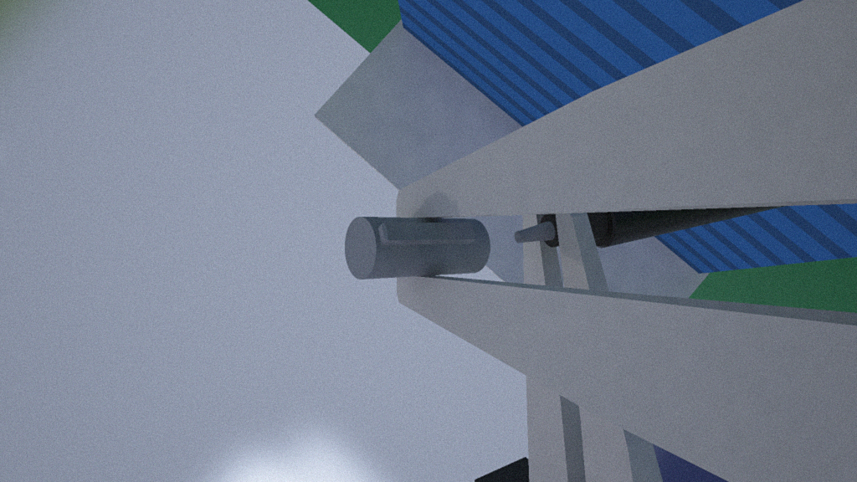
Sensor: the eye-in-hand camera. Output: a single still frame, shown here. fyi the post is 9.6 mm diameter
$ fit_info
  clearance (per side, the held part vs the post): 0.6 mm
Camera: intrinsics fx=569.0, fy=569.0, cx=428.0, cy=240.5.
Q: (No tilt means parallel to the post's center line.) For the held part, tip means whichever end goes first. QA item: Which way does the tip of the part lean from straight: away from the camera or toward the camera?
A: The tip leans 17° away from the camera.
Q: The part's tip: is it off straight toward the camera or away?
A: Away, by 17°.
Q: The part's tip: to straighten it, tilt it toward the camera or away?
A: Toward, by 17°.
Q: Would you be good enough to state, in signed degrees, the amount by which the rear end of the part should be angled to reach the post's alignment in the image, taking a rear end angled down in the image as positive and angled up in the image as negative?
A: +8°
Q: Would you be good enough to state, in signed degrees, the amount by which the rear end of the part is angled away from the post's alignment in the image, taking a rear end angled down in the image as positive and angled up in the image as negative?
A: -8°
